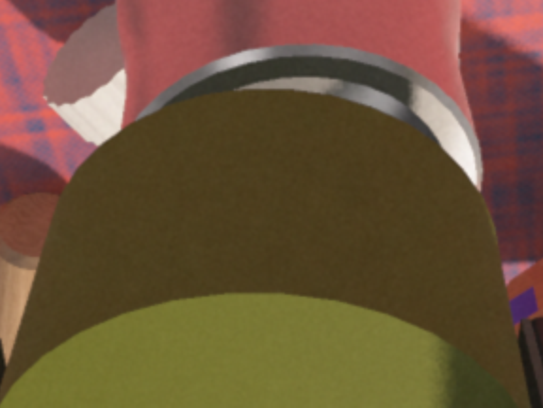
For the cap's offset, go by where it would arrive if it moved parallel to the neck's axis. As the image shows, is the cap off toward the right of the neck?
No

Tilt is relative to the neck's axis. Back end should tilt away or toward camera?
away

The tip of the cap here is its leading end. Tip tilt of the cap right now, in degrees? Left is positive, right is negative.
-3°

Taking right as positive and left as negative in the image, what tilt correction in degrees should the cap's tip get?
-3°
